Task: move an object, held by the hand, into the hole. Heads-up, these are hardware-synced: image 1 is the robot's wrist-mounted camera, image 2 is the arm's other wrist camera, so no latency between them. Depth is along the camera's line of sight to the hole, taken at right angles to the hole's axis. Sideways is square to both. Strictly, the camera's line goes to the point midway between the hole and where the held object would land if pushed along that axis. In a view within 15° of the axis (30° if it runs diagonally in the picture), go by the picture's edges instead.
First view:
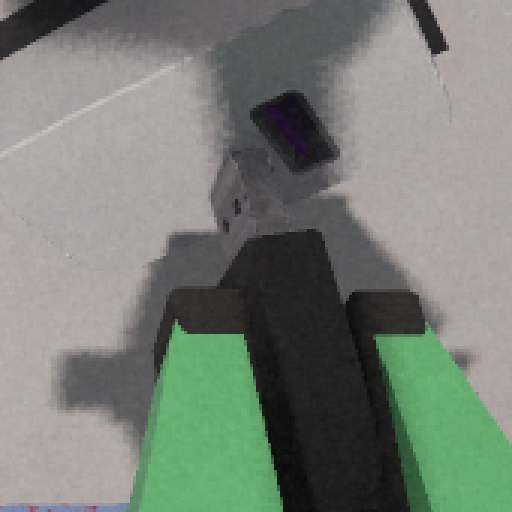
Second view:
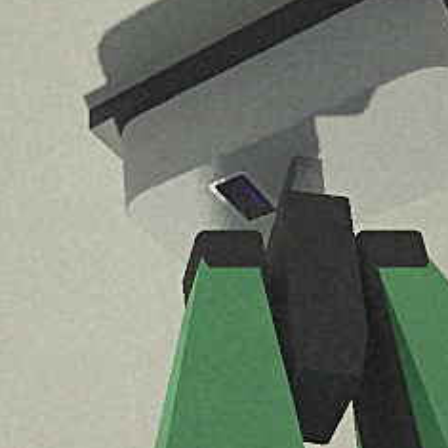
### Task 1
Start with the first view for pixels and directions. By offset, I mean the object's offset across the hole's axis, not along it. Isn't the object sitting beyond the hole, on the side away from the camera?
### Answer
Yes
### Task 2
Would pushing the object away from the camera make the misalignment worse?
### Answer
Yes
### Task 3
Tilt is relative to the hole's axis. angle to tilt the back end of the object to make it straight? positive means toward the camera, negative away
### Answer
+16°
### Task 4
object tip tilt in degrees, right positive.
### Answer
-4
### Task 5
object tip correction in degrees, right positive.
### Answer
4
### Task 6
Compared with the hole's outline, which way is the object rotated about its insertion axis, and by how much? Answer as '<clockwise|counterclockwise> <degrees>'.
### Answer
clockwise 39
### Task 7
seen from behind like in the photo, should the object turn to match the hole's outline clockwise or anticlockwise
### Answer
anticlockwise
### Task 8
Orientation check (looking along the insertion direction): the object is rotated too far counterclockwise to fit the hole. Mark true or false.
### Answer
False
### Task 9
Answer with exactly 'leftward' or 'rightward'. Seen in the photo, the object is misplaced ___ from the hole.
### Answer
leftward
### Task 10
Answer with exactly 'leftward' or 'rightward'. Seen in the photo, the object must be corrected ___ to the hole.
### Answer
rightward
